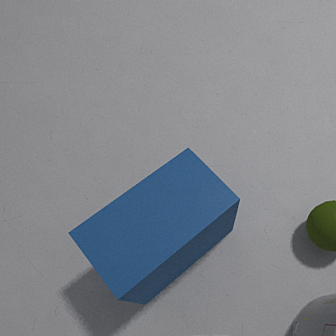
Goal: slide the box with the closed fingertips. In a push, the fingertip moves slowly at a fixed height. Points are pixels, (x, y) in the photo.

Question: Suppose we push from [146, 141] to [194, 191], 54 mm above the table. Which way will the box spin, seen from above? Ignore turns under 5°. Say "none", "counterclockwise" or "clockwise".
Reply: clockwise
